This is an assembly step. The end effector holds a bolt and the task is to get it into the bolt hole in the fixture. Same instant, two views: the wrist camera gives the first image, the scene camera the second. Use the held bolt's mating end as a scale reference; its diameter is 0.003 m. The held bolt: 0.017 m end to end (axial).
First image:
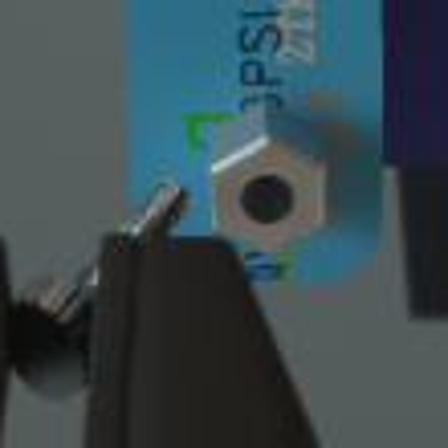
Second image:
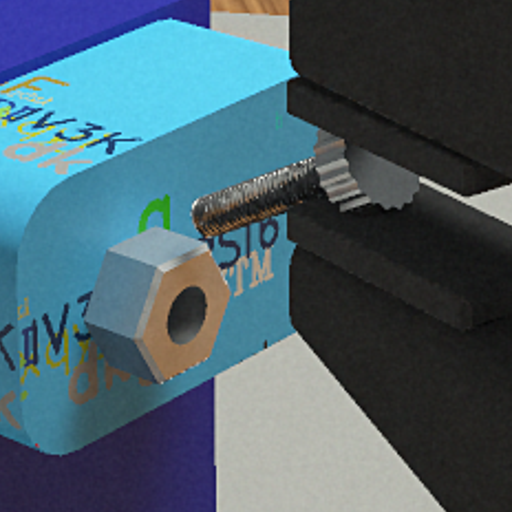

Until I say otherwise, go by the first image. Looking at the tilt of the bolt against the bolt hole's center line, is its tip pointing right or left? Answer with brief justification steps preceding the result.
Tip at (175, 195)
10 mm back along its center line: (101, 280)
If it were straight, that would be at (169, 293)
The difference has a component of 69.0 px left
At about 14.04 px/mm, that's 69.0 / 14.04 = 4.9 mm
Its rear end leans asin(4.9 / 10) = 29° that way, so its tip points right
So: right
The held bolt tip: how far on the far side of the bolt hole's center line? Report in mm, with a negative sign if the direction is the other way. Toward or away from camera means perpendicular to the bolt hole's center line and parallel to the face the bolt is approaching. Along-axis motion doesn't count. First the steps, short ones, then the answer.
The first image: tip at (175, 195), bolt hole at (267, 199)
The second image: tip at (205, 217), bolt hole at (187, 315)
Let g be the gap along the axis, d the offset away from the first image's camera, and s the offset to the right in the first image
s ≈ -7.3 mm
In the first image it looks -0.5 mm out along the axis: 0.61 g + 0.79 d + 0.04 s = -0.5
In the second image it looks -1.0 mm out along the axis: 0.81 g - 0.51 d + 0.3 s = -1.0
Solving: g = 0.9 mm, d = -0.9 mm
So: -0.9
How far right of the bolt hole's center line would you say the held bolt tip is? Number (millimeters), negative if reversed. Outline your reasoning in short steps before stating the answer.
Tip at (175, 195), bolt hole at (267, 199)
Gap along the axis ≈ 0.8 mm
Pushed straight in, it lands at (175, 188)
Its miss has a component of 91.9 px left
Scale that way ≈ 12.66 px/mm
Offset = 91.9 / 12.66 = 7.3 mm
So: -7.3
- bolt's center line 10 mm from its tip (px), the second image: (306, 182)
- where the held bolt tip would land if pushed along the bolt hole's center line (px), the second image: (196, 215)
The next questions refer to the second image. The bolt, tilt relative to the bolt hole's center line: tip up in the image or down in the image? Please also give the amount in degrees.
25° down
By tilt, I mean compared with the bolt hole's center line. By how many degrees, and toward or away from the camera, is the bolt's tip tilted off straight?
16 degrees, away from the camera.
